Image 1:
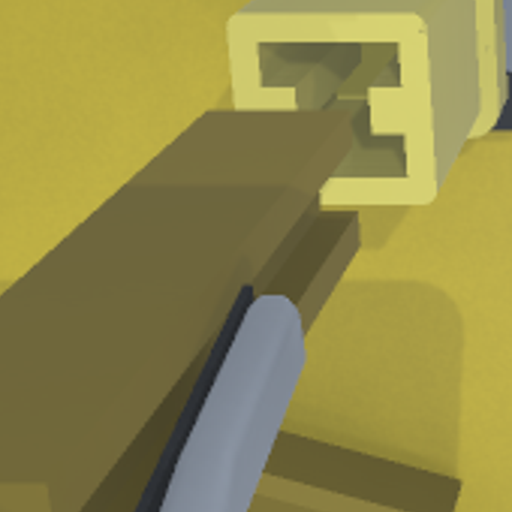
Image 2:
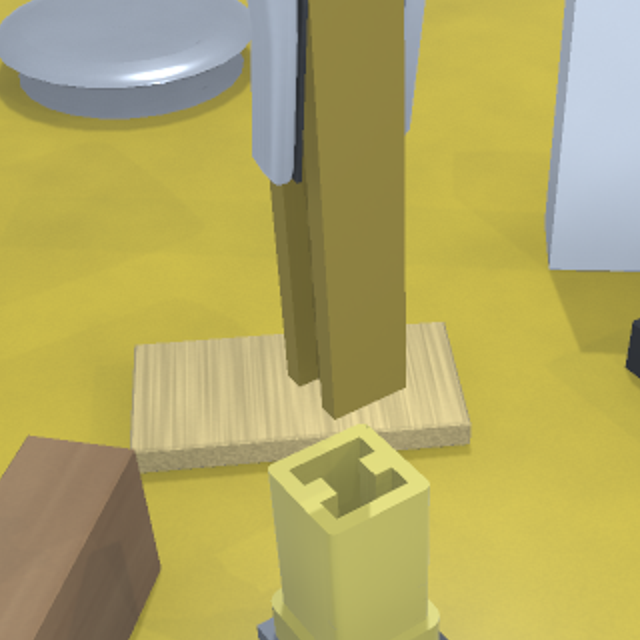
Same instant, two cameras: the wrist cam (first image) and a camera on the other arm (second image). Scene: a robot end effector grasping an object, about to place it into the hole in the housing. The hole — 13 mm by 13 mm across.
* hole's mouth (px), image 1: [333, 110]
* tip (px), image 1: [284, 178]
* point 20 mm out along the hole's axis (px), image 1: [280, 173]
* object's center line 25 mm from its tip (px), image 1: [197, 284]
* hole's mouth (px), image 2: [348, 476]
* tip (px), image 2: [346, 381]
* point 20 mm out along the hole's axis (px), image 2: [343, 370]
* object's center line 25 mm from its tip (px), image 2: [338, 221]
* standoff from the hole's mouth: 18.6 mm
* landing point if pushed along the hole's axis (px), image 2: [351, 479]
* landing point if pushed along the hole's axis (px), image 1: [333, 120]

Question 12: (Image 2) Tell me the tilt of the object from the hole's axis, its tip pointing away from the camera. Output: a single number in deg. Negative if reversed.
0

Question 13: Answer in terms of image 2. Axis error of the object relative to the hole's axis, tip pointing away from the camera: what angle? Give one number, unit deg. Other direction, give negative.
0

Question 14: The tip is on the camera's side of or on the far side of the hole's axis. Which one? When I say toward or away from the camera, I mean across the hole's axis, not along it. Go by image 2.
camera's side

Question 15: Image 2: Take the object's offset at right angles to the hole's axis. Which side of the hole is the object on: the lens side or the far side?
the lens side

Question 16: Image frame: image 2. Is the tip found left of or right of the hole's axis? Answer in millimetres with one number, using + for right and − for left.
+0.4

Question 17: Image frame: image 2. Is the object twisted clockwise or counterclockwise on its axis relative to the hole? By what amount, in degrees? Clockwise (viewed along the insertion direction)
0°

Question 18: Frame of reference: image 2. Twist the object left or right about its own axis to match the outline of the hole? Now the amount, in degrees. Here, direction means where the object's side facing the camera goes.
0°
